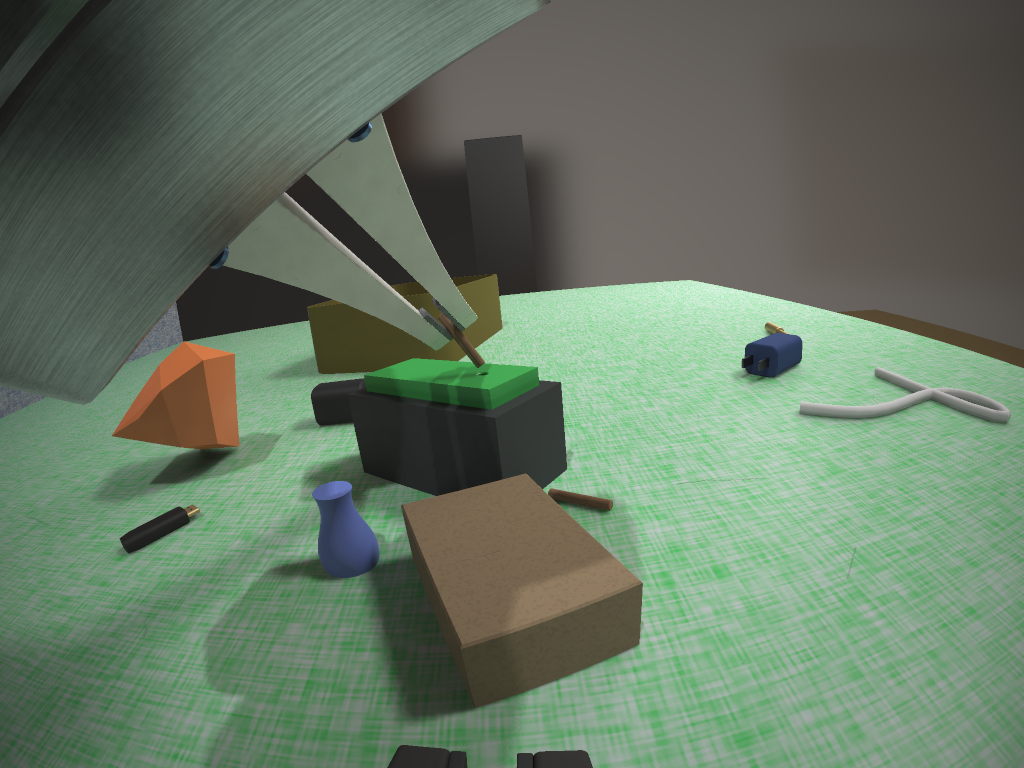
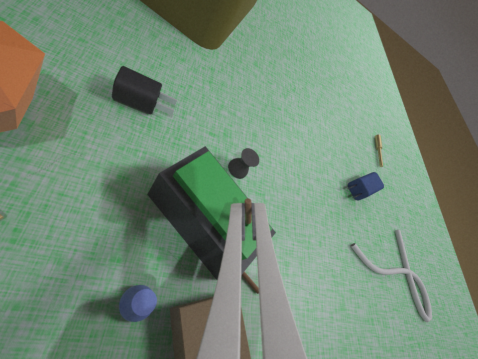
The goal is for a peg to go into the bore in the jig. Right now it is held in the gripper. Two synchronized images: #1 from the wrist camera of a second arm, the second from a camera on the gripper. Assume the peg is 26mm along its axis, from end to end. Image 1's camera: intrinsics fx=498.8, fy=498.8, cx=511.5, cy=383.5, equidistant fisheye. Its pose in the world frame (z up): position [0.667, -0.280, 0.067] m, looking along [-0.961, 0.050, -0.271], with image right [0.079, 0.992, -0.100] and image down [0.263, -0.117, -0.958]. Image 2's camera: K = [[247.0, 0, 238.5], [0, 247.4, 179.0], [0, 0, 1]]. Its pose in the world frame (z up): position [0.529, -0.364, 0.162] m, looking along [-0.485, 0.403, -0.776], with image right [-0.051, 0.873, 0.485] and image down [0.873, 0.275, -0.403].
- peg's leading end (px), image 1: (481, 365)
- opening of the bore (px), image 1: (482, 373)
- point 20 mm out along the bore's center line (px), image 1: (476, 325)
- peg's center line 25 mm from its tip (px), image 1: (443, 316)
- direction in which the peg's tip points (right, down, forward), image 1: [0.61, 0.78, 0.10]
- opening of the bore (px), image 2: (245, 223)
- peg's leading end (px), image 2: (248, 221)
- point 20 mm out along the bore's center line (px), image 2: (261, 214)
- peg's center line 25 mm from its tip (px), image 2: (247, 202)
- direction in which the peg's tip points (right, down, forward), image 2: [0.04, 0.62, 0.79]
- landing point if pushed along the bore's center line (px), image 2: (245, 223)
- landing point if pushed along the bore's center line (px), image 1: (482, 373)
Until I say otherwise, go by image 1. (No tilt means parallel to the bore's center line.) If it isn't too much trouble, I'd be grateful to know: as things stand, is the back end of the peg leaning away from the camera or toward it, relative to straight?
Away
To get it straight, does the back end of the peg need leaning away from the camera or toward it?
Toward the camera
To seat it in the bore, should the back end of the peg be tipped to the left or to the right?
right
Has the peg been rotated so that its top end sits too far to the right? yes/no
no
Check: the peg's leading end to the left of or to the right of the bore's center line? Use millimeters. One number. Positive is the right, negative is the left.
0.0
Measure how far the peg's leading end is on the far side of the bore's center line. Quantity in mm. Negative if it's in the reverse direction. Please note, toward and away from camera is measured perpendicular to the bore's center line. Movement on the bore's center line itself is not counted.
0.0
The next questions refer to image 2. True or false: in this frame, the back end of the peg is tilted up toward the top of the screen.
True
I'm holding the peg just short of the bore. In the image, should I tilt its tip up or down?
Up
